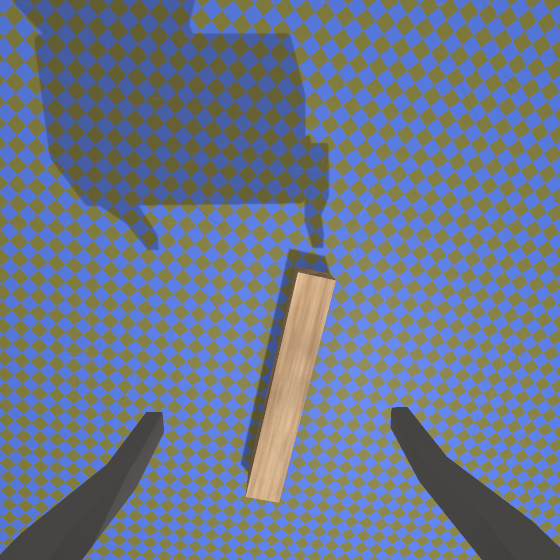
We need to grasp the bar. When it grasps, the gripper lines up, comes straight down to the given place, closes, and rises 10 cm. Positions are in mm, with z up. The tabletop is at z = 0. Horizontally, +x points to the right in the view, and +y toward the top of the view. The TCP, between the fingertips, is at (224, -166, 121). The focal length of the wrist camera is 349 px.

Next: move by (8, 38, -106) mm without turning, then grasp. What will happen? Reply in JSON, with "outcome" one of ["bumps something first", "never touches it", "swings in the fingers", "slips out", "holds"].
{"outcome": "holds"}
